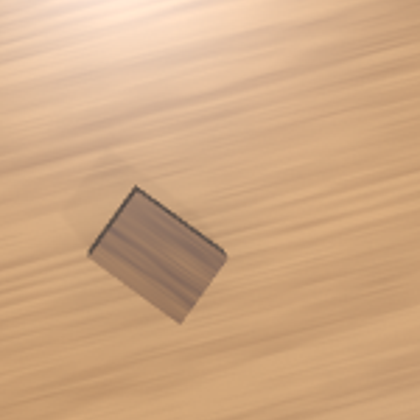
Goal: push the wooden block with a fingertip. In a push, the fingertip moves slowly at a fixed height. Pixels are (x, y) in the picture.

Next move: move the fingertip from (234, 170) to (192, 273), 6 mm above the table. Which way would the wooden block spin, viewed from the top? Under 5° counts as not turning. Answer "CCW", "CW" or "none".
CW
